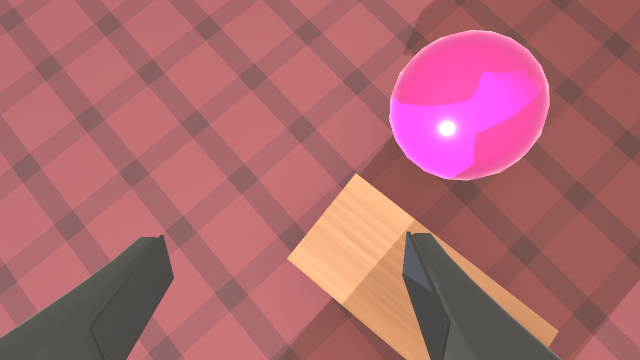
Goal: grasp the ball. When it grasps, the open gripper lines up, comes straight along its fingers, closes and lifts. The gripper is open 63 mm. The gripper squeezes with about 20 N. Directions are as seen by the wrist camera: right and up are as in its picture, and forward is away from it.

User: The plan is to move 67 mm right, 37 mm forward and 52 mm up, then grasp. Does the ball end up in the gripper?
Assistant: Yes

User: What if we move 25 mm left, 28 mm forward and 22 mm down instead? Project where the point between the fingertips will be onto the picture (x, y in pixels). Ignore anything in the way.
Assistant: (221, 299)

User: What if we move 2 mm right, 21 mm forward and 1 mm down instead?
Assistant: (299, 244)

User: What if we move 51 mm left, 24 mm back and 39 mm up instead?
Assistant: (11, 83)

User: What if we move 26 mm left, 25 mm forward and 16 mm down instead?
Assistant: (217, 285)

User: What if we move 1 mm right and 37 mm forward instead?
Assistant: (298, 233)
